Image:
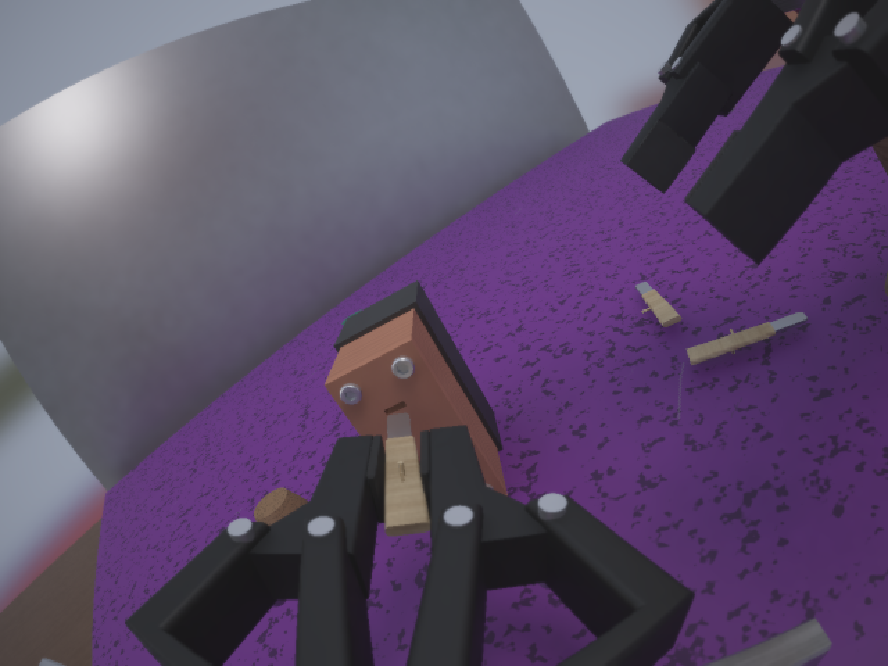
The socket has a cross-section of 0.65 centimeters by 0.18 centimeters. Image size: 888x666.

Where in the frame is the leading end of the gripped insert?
(398, 415)
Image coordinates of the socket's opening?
(395, 408)
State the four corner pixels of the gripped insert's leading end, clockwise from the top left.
(389, 414), (406, 412), (406, 415), (389, 418)
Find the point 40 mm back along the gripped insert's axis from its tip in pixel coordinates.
(406, 511)
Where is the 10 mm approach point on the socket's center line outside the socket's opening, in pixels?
(393, 427)
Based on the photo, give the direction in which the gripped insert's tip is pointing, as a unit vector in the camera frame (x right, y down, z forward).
[-0.13, -0.31, 0.94]
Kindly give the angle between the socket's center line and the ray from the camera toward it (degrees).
30°
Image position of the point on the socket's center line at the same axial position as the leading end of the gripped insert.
(394, 417)
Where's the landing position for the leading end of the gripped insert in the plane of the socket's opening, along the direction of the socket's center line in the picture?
(399, 406)
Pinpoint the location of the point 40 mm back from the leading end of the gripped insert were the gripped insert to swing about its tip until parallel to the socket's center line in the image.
(387, 519)
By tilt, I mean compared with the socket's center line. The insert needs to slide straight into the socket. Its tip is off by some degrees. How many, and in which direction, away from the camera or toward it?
3 degrees, away from the camera.
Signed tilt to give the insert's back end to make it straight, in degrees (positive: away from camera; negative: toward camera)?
+3°
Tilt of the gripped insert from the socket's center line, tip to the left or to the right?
Left
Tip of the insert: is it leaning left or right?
Left.
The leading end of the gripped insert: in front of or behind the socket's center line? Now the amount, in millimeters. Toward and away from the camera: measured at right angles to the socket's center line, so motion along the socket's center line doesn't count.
In front, 0.7 mm
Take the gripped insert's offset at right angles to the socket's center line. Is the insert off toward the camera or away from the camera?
toward the camera
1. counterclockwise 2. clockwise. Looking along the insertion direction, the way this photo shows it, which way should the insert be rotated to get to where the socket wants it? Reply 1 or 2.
1
